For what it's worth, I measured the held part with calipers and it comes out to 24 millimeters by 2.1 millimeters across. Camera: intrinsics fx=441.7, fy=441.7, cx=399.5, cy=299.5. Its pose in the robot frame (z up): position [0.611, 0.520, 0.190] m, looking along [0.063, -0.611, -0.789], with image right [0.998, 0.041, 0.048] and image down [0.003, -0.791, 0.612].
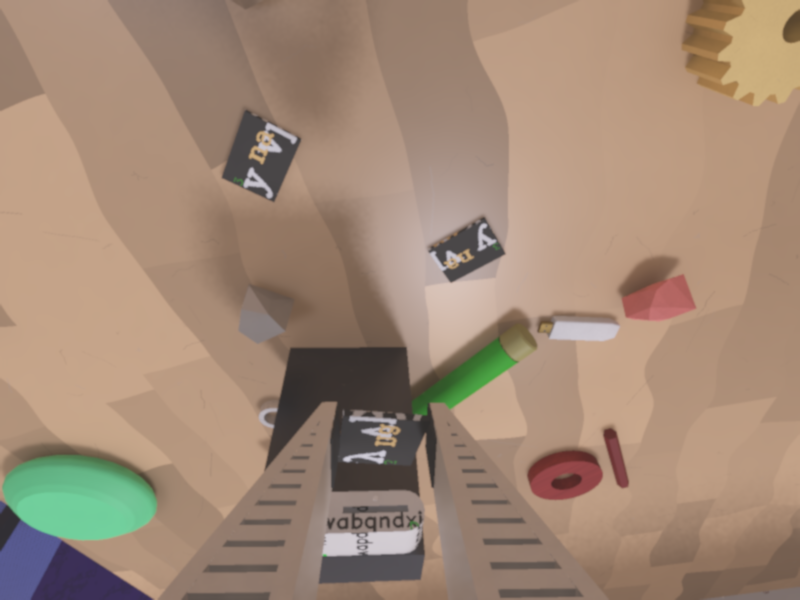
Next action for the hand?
Swing the held part's rear end 6° left and 11° away from the camera, pivoting on its leading end. Move the held part 0.7 mm right and 1.4 mm away from the camera. Then push it straight in.

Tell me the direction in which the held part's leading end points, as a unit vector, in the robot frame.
[-0.11, -0.98, -0.19]

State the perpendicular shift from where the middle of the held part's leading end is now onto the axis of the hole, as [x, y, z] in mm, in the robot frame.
[0.7, 0.0, -1.3]
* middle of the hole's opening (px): (375, 509)
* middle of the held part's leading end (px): (374, 460)
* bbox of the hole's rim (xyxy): [342, 504, 408, 513]
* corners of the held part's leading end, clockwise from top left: (337, 455), (410, 459), (410, 465), (336, 461)
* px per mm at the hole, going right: 2.7
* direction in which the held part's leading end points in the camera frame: [-0.15, 0.65, 0.74]
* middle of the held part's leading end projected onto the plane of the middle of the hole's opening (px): (373, 512)
